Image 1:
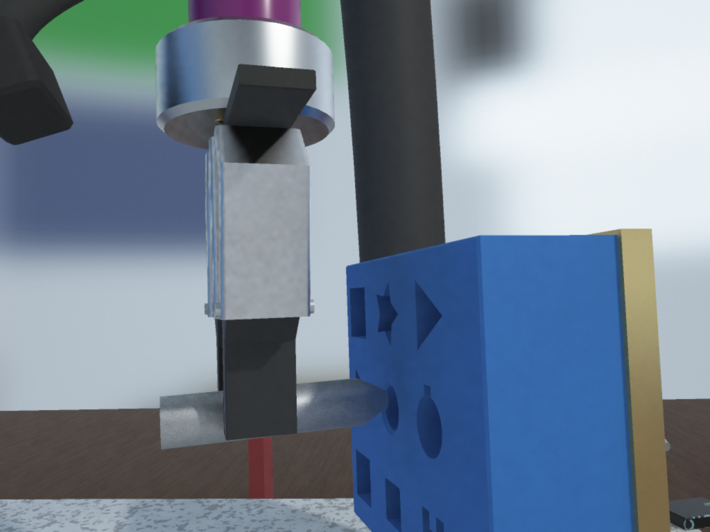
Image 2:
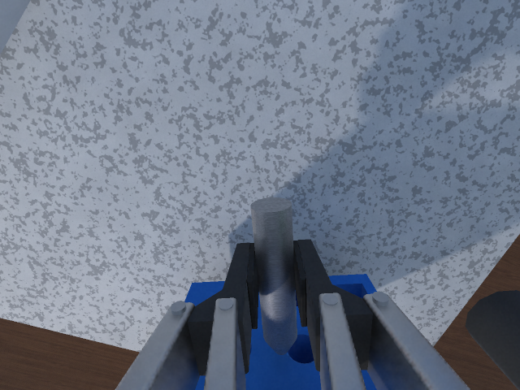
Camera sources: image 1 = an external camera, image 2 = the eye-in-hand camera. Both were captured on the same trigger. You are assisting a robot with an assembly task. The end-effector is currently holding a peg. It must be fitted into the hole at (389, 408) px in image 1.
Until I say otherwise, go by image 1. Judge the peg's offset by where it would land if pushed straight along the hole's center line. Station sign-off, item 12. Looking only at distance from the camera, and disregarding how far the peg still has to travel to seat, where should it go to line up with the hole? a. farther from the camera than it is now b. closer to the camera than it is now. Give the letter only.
a

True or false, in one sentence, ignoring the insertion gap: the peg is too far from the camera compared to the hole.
False, it is not too far from the camera.

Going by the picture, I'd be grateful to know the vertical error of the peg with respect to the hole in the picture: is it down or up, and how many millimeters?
Up, 3.6 mm
